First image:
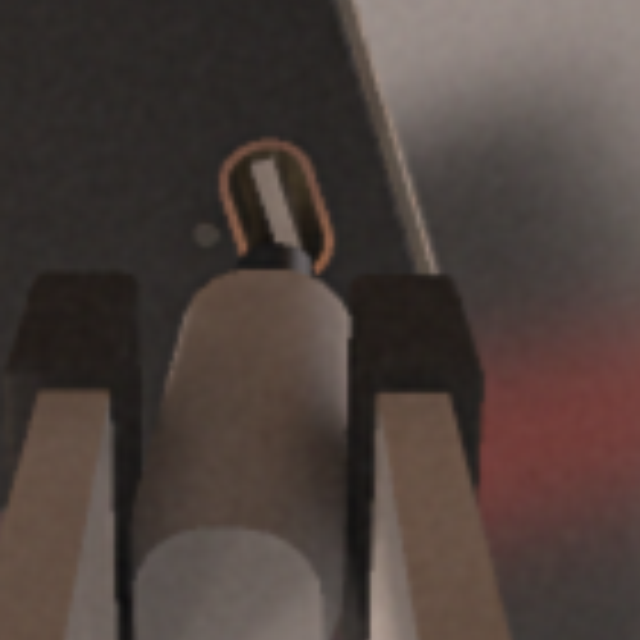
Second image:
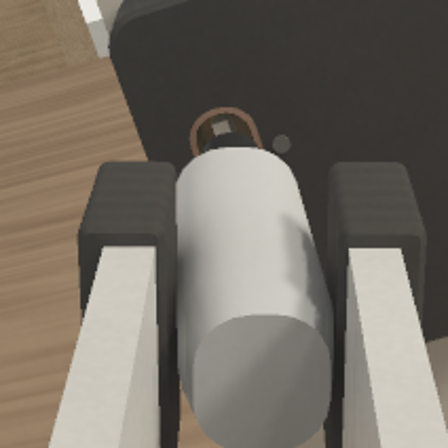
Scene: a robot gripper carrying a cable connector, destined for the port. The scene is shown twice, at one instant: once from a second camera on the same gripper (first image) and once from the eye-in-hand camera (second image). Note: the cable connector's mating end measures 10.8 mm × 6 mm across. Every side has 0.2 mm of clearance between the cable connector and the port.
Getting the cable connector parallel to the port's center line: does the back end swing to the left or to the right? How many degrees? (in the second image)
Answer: left, 3°
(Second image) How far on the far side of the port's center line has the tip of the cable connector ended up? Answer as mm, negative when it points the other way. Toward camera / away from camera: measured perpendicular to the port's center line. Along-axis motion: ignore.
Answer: -2.7
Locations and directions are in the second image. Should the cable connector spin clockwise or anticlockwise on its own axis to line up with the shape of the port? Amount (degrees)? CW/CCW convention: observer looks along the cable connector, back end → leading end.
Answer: anticlockwise, 18°
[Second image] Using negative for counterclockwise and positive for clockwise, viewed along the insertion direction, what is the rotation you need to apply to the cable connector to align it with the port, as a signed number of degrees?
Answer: -18°
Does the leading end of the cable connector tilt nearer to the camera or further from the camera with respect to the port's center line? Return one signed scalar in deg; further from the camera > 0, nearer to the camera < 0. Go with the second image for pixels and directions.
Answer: +1
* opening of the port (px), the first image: (276, 212)
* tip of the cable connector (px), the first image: (274, 309)
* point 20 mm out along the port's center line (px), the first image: (273, 300)
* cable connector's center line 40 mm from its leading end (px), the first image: (233, 584)
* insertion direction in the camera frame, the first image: [0.03, -0.37, 0.93]
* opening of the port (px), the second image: (231, 159)
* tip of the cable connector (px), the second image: (231, 181)
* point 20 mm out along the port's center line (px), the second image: (232, 224)
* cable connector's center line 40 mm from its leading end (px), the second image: (258, 360)
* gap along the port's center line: 14.8 mm
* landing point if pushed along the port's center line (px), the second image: (230, 136)
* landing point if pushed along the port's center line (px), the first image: (276, 244)
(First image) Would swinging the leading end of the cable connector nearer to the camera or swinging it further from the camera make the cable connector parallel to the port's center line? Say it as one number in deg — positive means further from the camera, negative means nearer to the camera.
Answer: +1
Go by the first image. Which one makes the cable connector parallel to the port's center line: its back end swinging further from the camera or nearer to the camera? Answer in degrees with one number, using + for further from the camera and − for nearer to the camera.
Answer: -1
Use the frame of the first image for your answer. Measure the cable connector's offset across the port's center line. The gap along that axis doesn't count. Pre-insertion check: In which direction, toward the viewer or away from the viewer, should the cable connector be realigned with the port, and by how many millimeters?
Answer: Toward the viewer, 2.7 mm
